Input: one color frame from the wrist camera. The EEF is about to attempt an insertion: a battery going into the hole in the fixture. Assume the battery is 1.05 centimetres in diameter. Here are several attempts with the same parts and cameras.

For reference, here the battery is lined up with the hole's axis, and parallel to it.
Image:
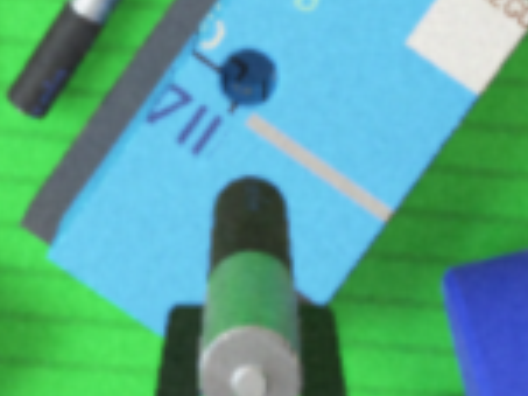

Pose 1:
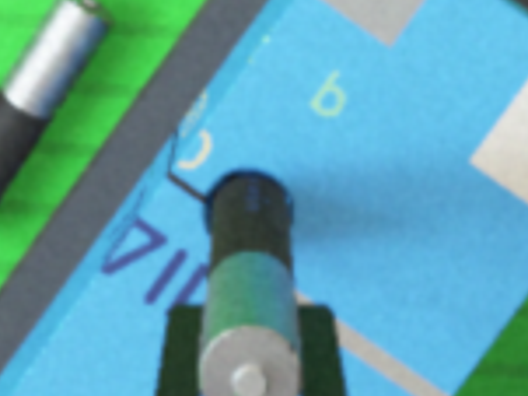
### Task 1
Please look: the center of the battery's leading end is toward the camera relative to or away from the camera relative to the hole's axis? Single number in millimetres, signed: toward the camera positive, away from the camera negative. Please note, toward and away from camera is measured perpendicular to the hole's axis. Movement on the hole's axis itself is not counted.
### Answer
0
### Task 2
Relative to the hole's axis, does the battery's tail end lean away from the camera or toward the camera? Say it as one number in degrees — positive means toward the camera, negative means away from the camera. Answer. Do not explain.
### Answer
0
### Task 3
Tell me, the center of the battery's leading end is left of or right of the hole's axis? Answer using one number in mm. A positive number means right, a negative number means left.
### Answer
0
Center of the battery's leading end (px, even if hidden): [250, 212]
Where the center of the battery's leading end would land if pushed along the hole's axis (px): [250, 212]

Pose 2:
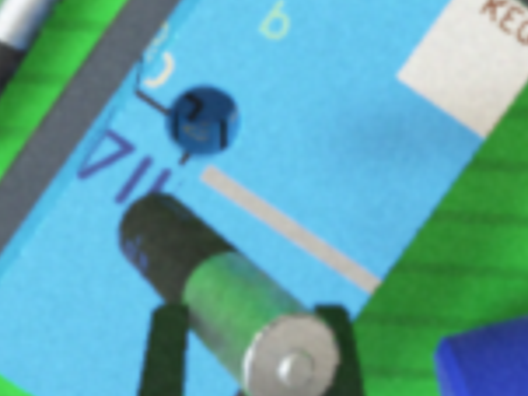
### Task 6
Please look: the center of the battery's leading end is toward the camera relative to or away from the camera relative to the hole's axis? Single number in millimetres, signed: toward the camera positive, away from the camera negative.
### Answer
-6
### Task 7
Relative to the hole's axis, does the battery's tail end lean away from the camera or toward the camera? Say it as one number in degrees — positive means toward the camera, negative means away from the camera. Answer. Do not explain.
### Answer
5
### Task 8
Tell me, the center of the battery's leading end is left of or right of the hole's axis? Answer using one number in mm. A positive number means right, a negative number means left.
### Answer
-7
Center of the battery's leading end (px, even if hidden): [153, 229]
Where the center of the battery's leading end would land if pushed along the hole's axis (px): [159, 158]

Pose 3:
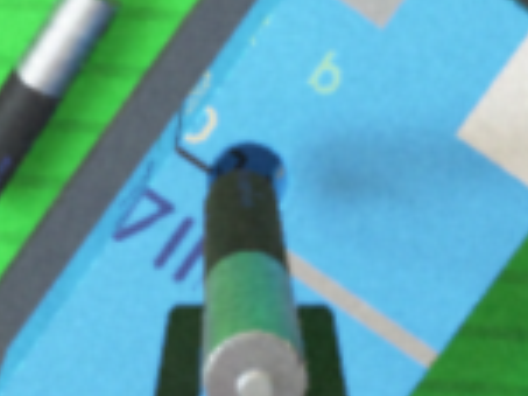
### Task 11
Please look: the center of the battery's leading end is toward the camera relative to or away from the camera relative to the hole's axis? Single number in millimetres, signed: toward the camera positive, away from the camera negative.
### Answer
1
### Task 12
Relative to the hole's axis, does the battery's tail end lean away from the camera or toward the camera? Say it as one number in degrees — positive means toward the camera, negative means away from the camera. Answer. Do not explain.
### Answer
-1
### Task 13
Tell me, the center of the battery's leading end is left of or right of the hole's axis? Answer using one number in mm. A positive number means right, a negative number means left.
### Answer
-1
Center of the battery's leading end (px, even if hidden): [241, 205]
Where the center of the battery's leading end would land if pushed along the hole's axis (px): [240, 174]
